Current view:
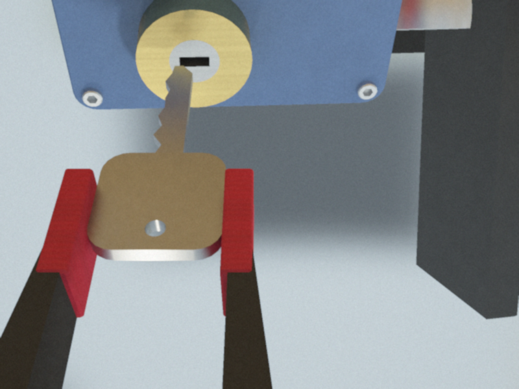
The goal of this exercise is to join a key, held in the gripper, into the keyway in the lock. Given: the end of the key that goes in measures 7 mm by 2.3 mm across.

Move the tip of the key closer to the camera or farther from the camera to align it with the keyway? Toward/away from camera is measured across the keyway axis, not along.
farther

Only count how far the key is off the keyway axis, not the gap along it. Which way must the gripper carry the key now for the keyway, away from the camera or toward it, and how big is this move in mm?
Away from the camera, 2.7 mm.

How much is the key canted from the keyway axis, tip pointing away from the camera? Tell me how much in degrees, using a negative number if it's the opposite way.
-1

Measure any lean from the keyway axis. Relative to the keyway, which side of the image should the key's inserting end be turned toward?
Left
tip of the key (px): [179, 69]
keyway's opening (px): [194, 61]
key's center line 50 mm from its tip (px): [157, 224]
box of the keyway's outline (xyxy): [179, 56, 209, 66]
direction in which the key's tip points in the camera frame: [0.00, -0.74, 0.68]

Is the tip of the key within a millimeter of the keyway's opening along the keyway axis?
no
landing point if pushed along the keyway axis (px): [179, 52]
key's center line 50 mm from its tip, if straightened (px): [175, 221]
